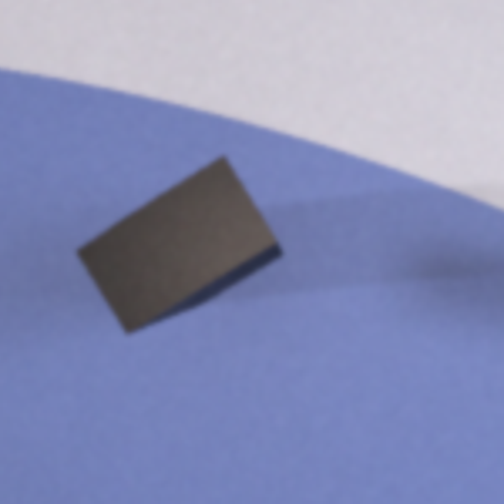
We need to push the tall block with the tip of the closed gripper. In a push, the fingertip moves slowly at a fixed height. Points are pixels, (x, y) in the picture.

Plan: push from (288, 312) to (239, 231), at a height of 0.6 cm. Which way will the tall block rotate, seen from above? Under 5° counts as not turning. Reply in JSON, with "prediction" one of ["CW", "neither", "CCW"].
{"prediction": "CCW"}
